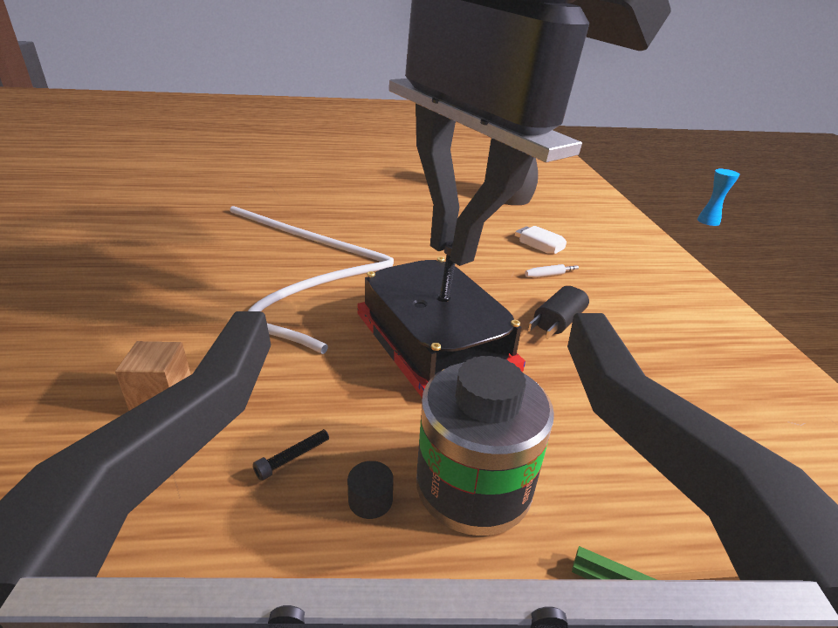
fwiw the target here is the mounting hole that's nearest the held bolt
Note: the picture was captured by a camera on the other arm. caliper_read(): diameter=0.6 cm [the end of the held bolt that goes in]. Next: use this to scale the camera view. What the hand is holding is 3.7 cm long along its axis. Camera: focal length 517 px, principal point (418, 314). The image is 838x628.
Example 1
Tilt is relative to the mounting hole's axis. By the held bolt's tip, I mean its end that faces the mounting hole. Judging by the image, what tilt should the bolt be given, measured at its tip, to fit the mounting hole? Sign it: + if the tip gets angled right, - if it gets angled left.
4°
